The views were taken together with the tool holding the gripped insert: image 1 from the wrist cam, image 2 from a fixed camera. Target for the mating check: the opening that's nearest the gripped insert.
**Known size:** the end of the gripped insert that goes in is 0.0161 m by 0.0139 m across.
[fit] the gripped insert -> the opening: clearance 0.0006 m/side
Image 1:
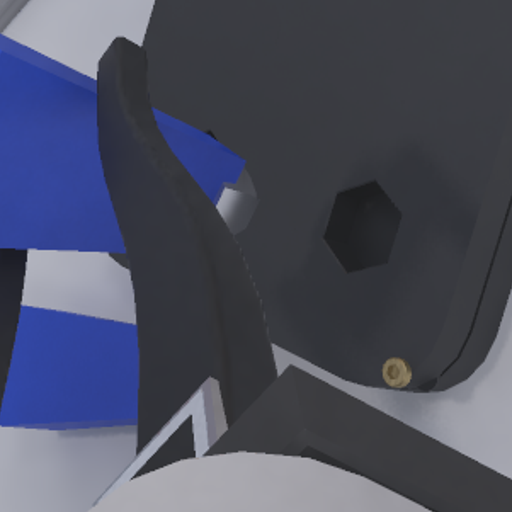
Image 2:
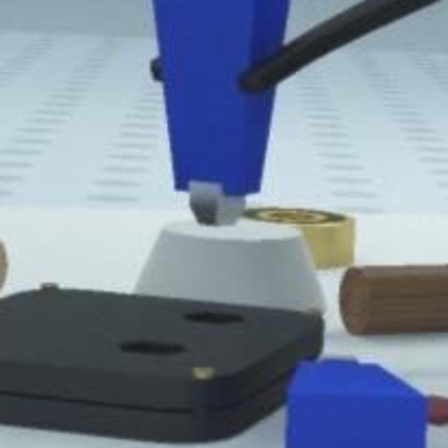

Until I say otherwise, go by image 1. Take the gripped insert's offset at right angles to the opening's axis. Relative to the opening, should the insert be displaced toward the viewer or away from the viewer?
Toward the viewer
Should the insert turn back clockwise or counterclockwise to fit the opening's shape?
counterclockwise
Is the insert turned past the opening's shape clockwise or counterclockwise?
clockwise
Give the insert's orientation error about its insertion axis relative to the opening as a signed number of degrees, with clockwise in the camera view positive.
12.0°
